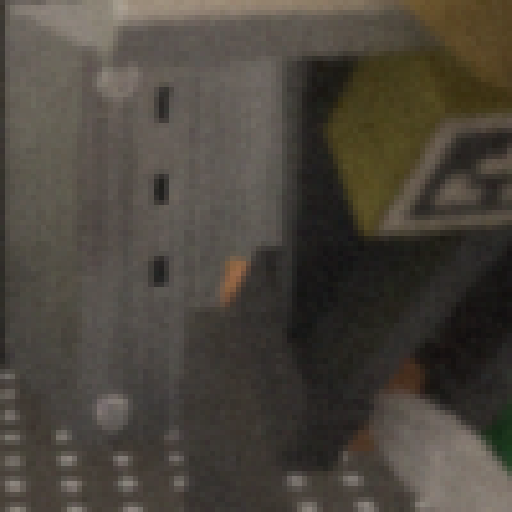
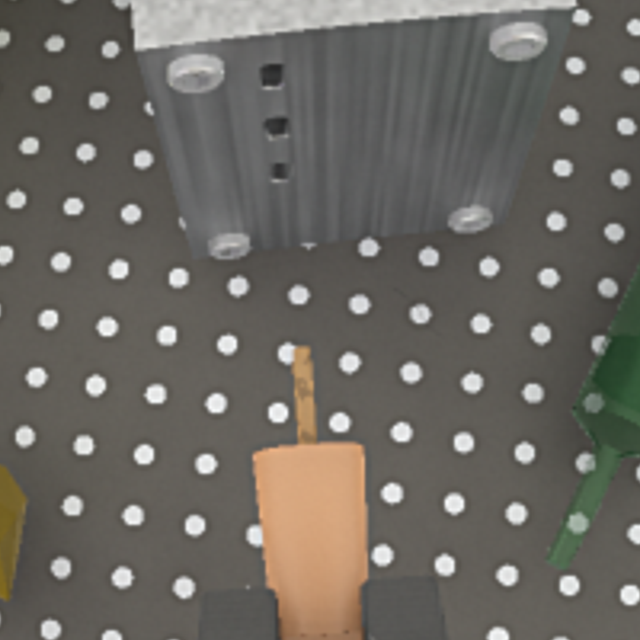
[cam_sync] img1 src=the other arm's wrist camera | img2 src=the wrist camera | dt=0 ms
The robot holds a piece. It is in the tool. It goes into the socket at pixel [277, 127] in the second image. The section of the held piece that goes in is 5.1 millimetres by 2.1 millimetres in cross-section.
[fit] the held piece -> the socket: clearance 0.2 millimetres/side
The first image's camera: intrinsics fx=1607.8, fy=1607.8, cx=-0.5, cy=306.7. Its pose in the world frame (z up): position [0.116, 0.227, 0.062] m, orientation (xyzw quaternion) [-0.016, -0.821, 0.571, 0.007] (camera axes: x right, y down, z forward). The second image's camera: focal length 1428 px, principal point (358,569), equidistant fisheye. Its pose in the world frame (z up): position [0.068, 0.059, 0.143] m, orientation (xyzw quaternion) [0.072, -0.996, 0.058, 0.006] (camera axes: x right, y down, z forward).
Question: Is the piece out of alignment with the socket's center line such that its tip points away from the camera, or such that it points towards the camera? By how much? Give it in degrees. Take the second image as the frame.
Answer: 1° towards
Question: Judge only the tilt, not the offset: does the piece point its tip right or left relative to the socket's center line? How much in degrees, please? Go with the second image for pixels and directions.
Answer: 3° right
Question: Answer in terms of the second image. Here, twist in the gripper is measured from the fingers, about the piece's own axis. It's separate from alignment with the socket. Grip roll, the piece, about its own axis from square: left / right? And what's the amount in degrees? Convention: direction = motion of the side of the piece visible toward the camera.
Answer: Unclear from this view: probably between 11° left and 22° right. A closer look or another angle would help.
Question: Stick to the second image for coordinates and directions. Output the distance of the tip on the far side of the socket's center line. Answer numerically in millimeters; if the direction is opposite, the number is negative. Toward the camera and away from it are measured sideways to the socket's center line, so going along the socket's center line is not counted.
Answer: 5.0
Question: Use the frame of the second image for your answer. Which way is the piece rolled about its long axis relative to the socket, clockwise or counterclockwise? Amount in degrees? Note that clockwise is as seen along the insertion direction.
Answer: Unclear from this view: somewhere between 23° clockwise and 11° counterclockwise. I'd look again from closer, or from another side.
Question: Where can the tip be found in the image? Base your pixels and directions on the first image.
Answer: (231,274)
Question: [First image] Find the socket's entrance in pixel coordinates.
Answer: (162,190)
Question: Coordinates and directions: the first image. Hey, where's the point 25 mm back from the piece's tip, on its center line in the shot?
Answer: (306,342)
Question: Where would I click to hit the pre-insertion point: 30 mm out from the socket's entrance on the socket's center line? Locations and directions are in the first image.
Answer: (248,249)
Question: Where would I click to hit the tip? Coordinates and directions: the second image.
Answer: (301,352)
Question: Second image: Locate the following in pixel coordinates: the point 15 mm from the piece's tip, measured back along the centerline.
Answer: (310,483)
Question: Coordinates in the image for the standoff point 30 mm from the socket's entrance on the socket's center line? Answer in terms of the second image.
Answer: (307,378)
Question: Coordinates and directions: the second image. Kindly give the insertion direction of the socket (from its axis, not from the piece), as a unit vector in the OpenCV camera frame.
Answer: [-0.12, -0.99, 0.11]
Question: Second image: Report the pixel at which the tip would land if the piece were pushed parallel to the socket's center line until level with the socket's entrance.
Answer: (276,145)
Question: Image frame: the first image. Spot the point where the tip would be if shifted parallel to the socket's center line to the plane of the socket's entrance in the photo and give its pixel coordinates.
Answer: (159,222)
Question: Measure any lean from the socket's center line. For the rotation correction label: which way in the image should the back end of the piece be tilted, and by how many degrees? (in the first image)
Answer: Right, 3°
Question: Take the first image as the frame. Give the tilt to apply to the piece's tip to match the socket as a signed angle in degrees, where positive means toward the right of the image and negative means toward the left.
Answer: -3°
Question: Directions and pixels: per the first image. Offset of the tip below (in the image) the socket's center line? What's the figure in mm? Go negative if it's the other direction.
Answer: 5.0
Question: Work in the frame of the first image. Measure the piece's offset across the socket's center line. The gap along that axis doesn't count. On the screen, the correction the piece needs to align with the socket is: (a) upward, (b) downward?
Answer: (a) upward
